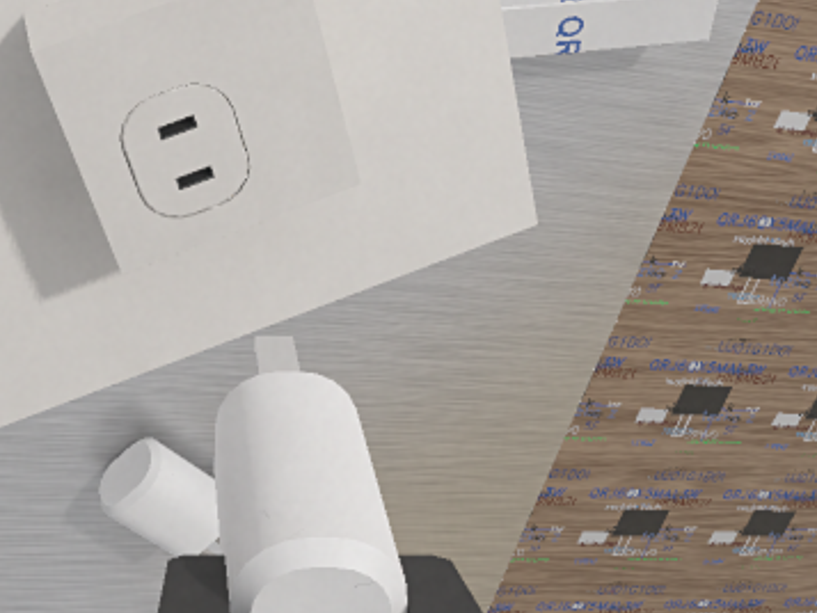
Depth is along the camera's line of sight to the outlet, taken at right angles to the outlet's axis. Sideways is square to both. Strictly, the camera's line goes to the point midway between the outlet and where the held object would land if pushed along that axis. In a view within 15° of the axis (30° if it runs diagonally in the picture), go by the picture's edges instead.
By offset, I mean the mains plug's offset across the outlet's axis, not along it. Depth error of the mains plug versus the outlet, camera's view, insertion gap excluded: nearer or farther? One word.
farther

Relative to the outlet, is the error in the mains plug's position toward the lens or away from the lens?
Away from the lens

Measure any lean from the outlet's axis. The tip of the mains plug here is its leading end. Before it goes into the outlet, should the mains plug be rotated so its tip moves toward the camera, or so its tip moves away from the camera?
It should be rotated so its tip moves toward the camera.

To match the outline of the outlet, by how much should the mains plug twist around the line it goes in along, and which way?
Anticlockwise, 18°.

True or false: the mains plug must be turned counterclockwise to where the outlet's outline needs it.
True

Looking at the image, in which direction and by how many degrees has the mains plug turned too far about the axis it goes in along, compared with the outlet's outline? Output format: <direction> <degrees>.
clockwise 18

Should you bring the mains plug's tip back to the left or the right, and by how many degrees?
The left, 8°
